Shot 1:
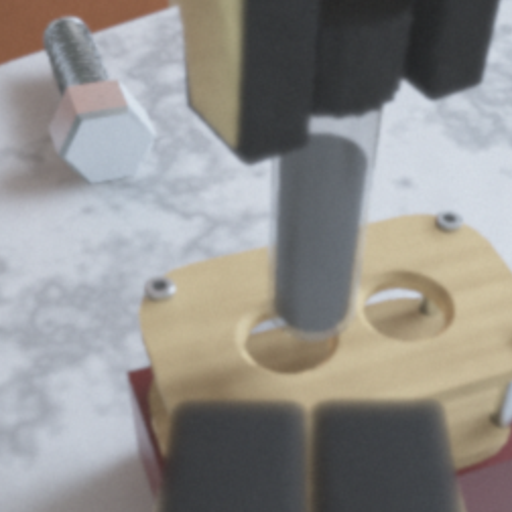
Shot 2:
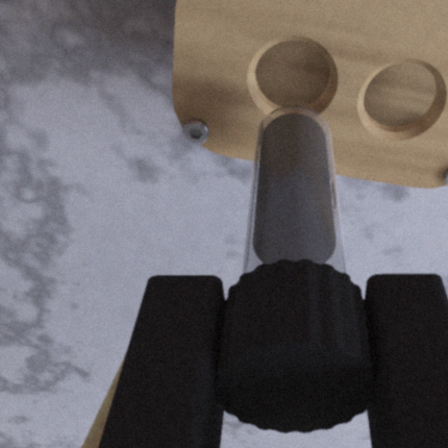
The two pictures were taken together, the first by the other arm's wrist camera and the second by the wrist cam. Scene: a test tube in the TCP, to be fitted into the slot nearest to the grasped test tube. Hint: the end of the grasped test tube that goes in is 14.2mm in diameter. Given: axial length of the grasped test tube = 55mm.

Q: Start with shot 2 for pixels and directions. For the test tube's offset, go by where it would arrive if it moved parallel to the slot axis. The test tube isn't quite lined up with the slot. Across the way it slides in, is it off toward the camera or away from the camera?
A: away
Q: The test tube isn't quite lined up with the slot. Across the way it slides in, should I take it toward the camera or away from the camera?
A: toward
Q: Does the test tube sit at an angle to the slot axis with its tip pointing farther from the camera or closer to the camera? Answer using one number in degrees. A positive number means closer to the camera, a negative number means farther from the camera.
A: 0.0
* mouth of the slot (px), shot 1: (287, 335)
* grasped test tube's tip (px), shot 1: (310, 311)
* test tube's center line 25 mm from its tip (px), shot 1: (321, 189)
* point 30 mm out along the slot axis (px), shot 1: (295, 202)
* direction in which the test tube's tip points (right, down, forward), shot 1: [-0.05, 0.66, 0.75]
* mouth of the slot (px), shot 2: (292, 81)
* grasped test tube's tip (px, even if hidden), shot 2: (293, 137)
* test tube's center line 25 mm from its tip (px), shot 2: (294, 220)
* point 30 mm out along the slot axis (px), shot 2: (293, 163)
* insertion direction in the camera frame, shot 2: [0.00, -0.66, 0.75]
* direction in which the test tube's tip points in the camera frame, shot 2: [0.00, -0.66, 0.75]
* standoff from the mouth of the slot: 11.7 mm
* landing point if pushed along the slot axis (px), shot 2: (293, 109)
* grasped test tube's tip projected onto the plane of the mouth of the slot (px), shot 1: (306, 357)
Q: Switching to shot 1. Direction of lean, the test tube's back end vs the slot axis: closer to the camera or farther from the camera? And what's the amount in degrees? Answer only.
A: 0.0 degrees
